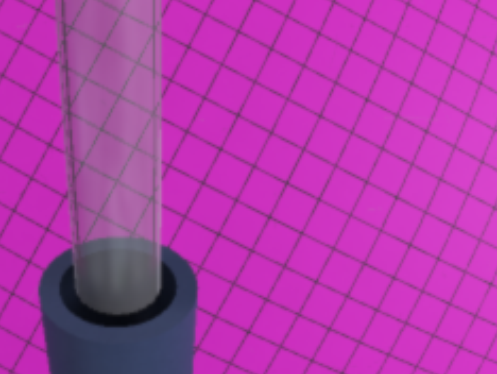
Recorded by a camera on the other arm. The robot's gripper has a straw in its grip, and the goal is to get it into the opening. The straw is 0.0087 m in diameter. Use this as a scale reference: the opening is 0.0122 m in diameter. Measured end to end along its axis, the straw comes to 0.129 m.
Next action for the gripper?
It's lined up and straight, so push it straight in.
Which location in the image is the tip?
(117, 284)
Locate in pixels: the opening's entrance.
(117, 285)
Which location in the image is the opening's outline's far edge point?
(116, 248)
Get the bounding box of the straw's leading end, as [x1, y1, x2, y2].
[75, 257, 160, 314]
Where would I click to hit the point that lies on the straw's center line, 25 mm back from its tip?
(110, 65)
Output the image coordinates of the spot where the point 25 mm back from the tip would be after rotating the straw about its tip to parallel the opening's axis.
(110, 65)
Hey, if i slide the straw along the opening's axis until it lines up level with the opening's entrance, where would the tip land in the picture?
(117, 285)
